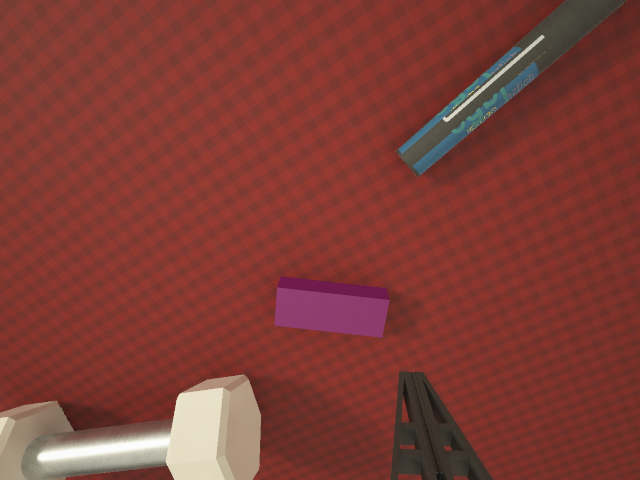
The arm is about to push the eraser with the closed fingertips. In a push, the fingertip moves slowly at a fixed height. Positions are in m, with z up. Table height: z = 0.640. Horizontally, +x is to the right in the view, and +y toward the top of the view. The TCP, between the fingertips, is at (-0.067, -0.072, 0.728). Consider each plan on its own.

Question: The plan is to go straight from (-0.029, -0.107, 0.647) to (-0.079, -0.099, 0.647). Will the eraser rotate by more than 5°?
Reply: No

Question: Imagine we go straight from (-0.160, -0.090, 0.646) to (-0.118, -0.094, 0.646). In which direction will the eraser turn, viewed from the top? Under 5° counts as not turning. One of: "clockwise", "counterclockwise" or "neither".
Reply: neither

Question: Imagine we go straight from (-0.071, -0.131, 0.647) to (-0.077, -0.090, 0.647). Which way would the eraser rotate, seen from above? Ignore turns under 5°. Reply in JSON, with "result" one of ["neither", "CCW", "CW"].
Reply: {"result": "CCW"}

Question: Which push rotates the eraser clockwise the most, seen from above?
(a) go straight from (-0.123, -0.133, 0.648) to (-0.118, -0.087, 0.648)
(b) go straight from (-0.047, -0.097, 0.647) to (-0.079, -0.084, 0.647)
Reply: (a)

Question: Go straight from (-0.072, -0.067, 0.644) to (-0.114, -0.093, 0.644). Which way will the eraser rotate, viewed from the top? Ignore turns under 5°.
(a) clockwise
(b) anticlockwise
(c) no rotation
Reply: b

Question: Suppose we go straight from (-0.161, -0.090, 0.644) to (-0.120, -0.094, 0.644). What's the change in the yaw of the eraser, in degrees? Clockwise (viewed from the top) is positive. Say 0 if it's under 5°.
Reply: 0

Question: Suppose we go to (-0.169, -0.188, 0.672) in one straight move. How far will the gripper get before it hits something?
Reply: About 0.115 m

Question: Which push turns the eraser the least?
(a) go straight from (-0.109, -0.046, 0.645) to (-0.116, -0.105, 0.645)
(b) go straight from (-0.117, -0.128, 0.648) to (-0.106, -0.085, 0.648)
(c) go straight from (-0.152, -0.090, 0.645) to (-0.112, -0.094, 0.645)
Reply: (c)

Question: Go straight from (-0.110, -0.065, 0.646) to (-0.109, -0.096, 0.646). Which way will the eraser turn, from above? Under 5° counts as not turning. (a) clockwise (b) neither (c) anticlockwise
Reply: c

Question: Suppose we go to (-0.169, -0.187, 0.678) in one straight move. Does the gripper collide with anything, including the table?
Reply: Yes.

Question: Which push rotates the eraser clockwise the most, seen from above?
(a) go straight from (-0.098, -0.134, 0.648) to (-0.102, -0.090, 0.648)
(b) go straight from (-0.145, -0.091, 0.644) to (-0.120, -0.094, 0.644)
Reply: (a)

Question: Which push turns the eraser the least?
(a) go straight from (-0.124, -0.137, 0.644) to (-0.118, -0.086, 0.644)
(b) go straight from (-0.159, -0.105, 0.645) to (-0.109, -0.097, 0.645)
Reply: (b)
